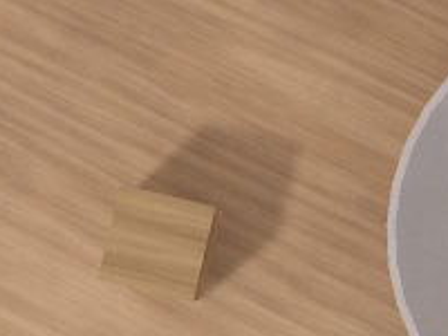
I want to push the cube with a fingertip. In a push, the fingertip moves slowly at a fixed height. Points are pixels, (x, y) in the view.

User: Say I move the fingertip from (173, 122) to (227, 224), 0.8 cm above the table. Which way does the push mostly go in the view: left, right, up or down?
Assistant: down

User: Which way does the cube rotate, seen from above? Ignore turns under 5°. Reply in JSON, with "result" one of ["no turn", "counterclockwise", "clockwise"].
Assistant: {"result": "clockwise"}
